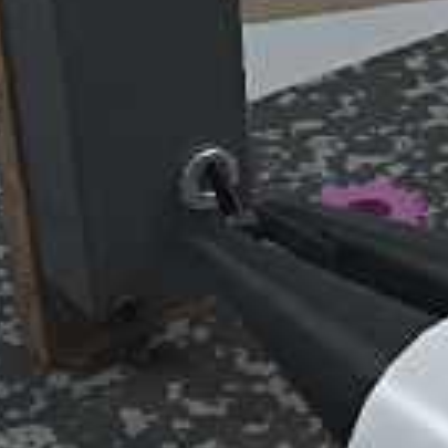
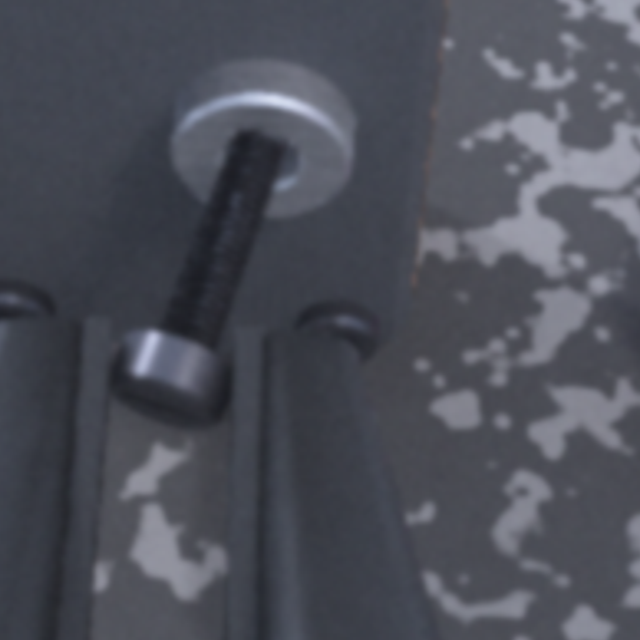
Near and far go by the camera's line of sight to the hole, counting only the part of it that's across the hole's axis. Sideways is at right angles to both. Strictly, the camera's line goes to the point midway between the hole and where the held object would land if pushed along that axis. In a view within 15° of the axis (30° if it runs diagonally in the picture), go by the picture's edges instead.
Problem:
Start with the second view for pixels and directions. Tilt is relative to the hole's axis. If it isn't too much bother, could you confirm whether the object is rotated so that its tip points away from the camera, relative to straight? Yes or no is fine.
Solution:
No

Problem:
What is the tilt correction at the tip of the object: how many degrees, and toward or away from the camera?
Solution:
15.6° away from the camera

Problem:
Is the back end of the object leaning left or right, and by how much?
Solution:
Left, 13.5°

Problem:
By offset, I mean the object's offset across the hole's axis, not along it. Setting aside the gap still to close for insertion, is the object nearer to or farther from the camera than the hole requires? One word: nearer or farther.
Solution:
nearer

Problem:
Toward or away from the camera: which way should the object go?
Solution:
Away from the camera

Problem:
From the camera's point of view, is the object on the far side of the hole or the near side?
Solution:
The near side
